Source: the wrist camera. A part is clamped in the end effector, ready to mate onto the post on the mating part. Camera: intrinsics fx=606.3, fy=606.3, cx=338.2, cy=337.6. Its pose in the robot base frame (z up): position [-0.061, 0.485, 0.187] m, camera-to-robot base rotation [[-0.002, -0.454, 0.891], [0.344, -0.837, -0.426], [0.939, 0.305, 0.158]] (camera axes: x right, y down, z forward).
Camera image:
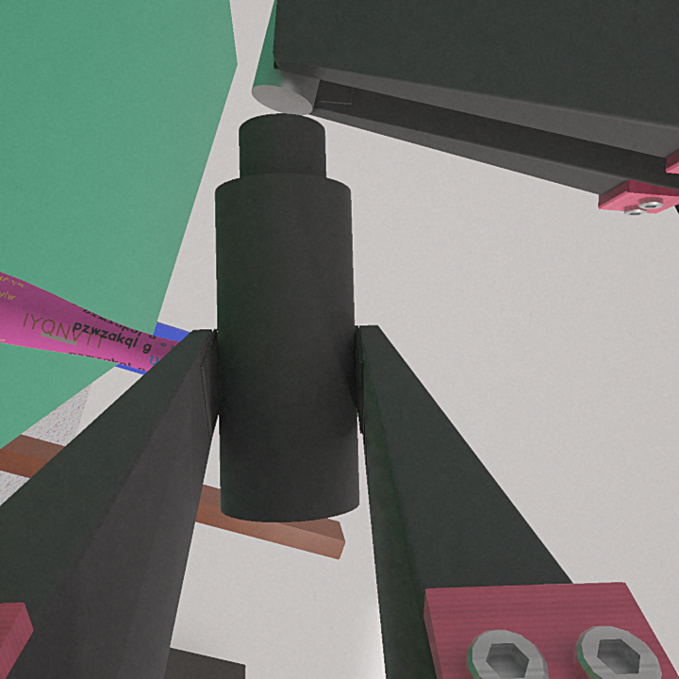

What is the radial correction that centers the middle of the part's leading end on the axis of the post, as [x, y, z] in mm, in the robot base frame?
[0.4, -0.4, -1.7]

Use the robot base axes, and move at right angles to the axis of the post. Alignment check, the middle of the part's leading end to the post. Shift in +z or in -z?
-z

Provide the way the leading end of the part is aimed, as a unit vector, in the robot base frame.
[0.49, 0.81, -0.32]

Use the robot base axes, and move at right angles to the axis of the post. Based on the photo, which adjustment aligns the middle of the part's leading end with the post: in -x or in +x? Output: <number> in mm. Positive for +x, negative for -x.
0.4

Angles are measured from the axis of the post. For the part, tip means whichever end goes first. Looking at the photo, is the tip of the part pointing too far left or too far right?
It's pointing too far left.

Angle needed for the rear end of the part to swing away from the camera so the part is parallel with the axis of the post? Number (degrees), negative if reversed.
3
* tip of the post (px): [281, 100]
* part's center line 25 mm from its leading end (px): [284, 236]
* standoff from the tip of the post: 6.9 mm
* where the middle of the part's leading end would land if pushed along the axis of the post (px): [289, 102]
